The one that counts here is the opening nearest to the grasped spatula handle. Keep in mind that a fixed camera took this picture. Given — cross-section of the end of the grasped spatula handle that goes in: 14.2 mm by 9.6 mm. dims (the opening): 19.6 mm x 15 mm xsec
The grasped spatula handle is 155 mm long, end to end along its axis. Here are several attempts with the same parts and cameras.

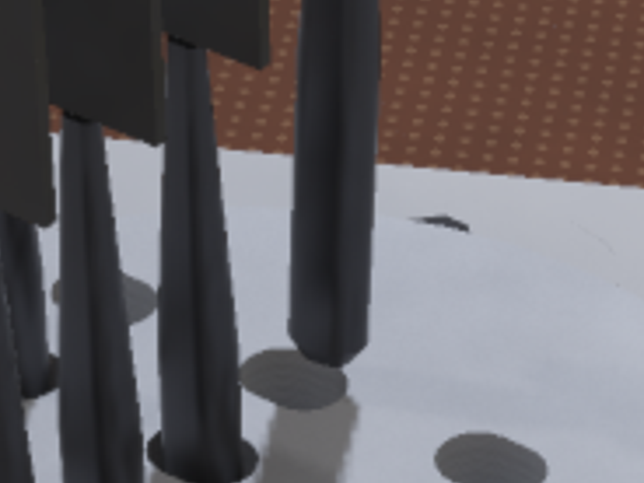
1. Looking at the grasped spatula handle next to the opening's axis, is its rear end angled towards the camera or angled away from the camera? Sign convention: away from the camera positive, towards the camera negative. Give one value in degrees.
5

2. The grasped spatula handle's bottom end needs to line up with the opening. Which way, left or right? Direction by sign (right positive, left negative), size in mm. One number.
-6

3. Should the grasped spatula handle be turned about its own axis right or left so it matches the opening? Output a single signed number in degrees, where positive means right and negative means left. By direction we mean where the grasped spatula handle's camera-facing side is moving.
-8
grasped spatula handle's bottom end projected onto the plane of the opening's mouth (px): (327, 378)

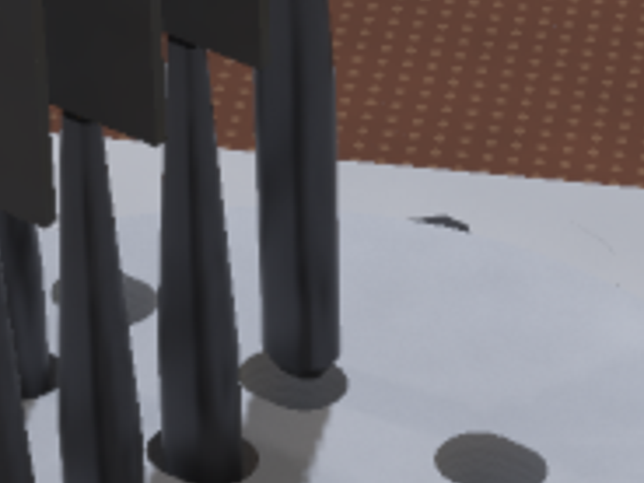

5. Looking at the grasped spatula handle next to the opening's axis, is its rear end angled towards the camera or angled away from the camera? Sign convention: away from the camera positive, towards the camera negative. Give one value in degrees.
0

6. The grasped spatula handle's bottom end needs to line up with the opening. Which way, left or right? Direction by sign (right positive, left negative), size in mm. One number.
-1

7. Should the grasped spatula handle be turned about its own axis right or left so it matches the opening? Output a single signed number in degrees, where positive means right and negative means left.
0
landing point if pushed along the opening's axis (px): (301, 374)

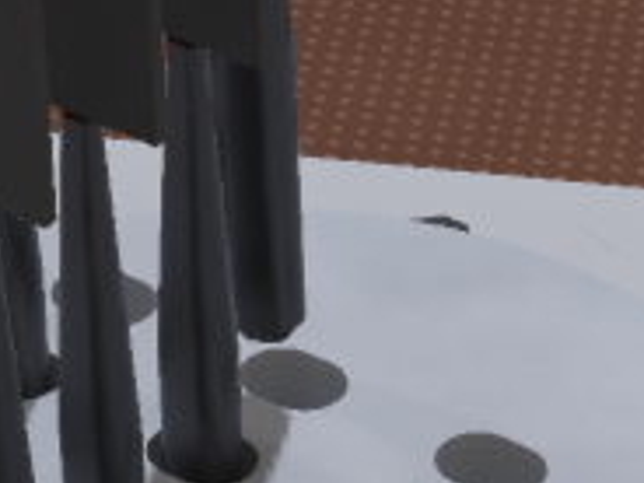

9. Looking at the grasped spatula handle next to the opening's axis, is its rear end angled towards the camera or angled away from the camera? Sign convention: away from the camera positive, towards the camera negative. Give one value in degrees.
0

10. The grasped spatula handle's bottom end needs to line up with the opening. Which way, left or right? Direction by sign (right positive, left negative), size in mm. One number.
4

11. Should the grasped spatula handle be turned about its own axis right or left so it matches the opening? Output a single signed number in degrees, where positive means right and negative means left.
-22
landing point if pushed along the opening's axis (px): (266, 373)

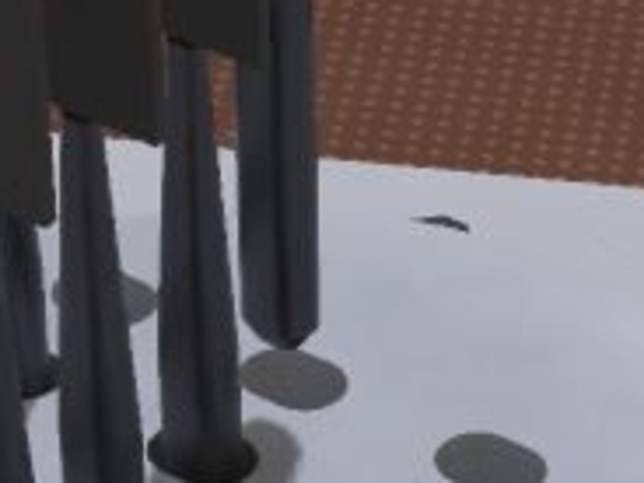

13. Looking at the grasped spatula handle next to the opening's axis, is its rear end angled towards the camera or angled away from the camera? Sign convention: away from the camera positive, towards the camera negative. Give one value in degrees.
0

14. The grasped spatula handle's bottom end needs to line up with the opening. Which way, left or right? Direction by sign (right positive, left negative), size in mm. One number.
2

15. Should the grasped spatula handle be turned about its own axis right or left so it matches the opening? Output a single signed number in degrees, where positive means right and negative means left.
1
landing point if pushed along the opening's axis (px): (281, 390)

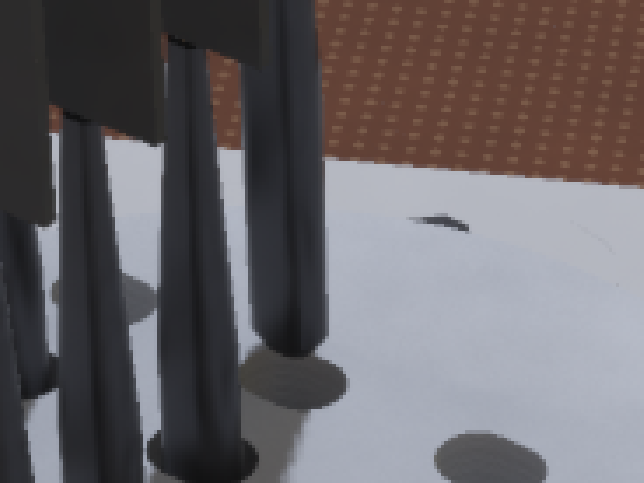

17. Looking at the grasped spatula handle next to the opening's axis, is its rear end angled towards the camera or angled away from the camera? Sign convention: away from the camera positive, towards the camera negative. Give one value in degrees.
-3

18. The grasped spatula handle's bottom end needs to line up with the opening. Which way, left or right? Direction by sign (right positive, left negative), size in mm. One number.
0

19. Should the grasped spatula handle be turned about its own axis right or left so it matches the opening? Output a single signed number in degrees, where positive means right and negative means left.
-1
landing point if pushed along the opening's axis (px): (290, 347)

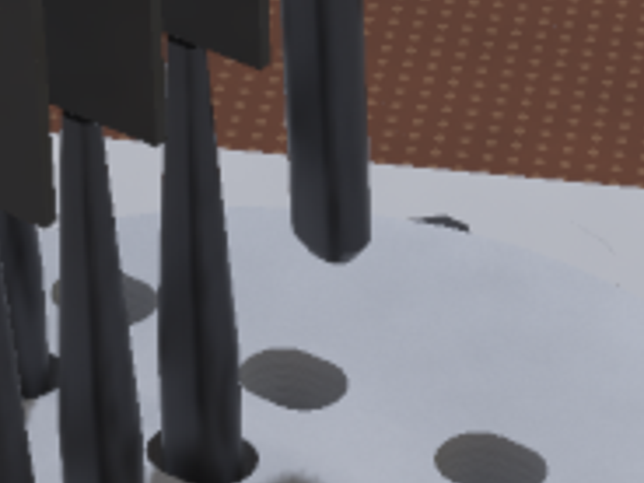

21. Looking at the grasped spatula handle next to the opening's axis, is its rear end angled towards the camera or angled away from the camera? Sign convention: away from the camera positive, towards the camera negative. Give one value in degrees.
-2

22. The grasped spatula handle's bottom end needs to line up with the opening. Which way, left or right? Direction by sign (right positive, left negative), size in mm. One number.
-7

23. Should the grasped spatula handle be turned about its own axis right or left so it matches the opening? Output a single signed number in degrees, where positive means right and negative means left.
4
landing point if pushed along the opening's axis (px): (333, 384)

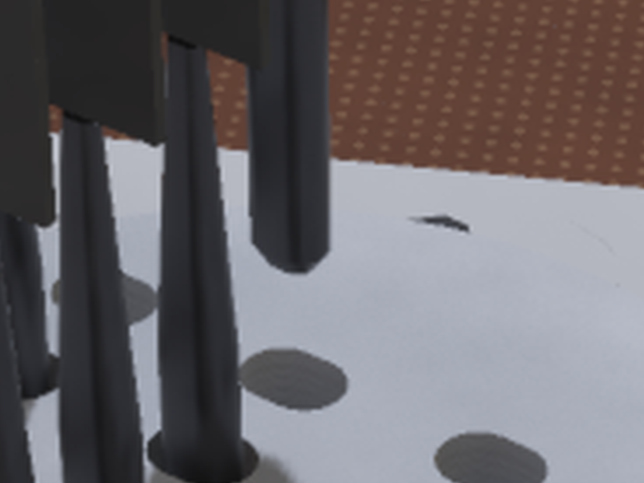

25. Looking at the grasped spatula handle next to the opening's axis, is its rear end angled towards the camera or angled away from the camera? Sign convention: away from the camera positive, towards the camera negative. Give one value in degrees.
0

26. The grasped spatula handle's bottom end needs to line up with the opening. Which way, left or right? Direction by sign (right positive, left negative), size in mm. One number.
0

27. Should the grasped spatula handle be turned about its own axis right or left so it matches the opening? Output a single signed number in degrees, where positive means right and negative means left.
0
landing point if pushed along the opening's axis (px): (293, 378)
